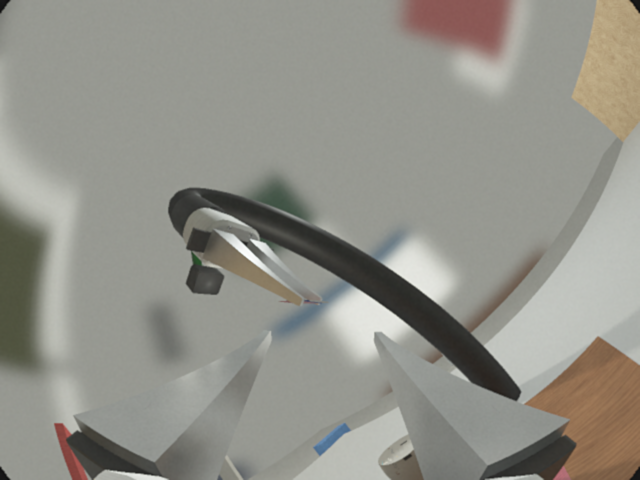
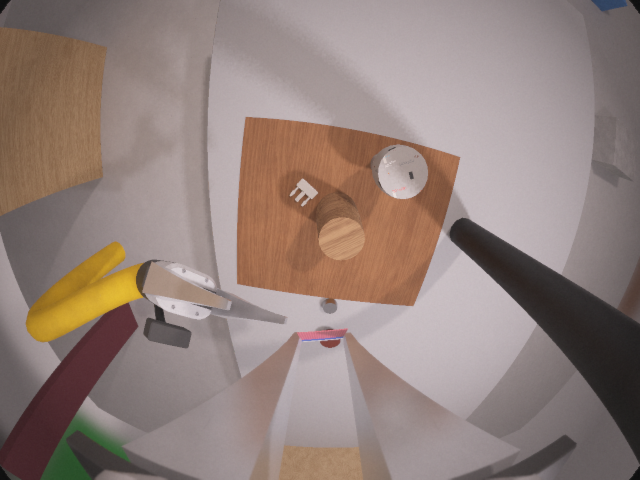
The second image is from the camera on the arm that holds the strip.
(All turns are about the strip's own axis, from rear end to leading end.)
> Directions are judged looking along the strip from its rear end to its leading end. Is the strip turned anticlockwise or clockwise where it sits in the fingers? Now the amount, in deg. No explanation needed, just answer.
5 deg anticlockwise

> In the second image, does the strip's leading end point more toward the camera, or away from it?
away

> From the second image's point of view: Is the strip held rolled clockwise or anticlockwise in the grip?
anticlockwise
